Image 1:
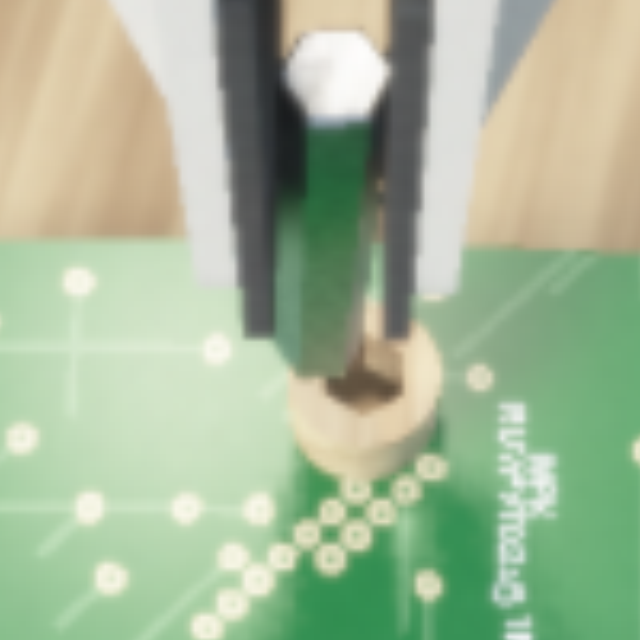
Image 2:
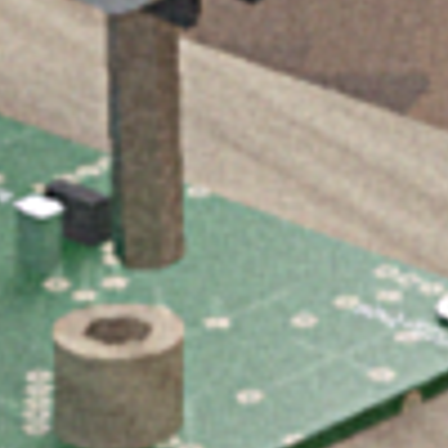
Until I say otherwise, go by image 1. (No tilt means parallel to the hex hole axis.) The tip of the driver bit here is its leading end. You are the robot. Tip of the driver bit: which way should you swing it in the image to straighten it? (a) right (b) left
a

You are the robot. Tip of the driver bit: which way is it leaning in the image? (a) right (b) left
b

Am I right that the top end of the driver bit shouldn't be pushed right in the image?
Yes

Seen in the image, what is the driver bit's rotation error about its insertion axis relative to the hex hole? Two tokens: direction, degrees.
clockwise 24

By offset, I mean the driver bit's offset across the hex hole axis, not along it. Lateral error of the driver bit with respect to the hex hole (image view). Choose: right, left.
Left
